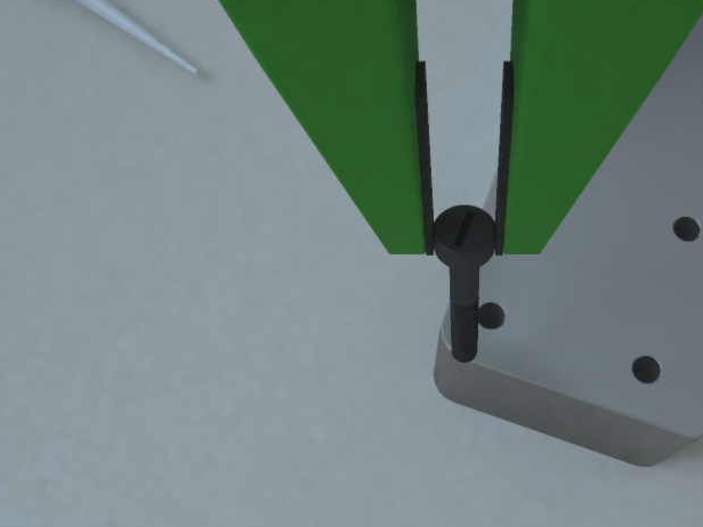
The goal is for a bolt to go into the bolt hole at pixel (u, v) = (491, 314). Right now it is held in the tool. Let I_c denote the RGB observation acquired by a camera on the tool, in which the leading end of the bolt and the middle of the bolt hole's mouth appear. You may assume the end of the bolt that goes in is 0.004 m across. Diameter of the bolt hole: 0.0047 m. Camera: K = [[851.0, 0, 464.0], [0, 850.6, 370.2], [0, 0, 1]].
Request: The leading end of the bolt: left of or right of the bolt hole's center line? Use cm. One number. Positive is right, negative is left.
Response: -0.25
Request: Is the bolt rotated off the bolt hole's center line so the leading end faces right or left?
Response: Right
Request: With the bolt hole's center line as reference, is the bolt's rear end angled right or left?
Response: Left
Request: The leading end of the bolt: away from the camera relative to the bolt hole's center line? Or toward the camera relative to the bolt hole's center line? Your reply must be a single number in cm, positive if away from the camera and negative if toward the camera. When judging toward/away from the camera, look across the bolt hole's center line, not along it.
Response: -1.13
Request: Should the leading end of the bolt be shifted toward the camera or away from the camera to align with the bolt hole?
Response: Away
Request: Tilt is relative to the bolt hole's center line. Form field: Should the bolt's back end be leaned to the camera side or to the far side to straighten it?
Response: The back end should be leaned 8° to the camera side.
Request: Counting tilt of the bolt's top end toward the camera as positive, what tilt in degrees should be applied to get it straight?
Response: 8°
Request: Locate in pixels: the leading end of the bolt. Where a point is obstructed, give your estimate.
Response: (464, 351)
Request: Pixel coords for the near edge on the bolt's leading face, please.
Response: (460, 363)
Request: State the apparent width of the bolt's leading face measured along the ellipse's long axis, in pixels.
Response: 26 px
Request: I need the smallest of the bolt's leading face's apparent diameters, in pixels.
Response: 23 px
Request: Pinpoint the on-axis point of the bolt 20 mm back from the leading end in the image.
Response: (464, 280)
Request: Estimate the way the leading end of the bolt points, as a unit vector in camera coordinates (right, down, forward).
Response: [0.00, 0.44, 0.90]
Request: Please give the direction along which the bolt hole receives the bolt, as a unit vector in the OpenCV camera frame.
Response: [-0.08, 0.28, 0.96]
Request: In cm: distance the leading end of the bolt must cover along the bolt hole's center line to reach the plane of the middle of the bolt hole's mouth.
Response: 1.15 cm
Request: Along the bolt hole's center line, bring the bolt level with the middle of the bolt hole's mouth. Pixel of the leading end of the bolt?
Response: (459, 372)
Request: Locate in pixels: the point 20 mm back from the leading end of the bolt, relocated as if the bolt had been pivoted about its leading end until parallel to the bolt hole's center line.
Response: (476, 304)
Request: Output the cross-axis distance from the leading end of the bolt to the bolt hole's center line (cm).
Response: 1.16 cm
